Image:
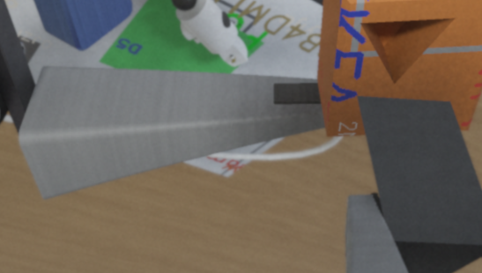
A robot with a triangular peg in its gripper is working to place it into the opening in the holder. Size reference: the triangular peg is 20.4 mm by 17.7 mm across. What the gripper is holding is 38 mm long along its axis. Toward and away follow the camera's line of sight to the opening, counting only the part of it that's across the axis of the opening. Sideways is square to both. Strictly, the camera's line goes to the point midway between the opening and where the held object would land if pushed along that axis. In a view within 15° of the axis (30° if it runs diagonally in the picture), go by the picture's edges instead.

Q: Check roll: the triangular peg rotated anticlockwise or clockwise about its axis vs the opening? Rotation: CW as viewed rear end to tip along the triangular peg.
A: clockwise
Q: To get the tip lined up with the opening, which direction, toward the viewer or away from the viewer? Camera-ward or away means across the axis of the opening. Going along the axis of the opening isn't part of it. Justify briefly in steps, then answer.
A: Tip at (395, 118), opening at (402, 43)
Gap along the axis ≈ 22.1 mm
Pushed straight in, it lands at (378, 56)
Its miss has a component of 4.2 px away from the viewer
Scale that way ≈ 3.23 px/mm
Offset = 4.2 / 3.23 = 1.3 mm
So: toward
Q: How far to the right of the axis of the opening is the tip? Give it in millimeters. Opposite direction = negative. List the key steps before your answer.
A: Tip at (395, 118), opening at (402, 43)
Gap along the axis ≈ 22.1 mm
Pushed straight in, it lands at (378, 56)
Its miss has a component of 27.2 px to the left
Scale that way ≈ 4.39 px/mm
Offset = 27.2 / 4.39 = 6.2 mm
So: -6.2
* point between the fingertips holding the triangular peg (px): (421, 207)
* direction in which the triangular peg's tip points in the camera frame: [0.00, -0.77, 0.63]
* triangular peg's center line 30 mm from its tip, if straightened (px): (424, 227)
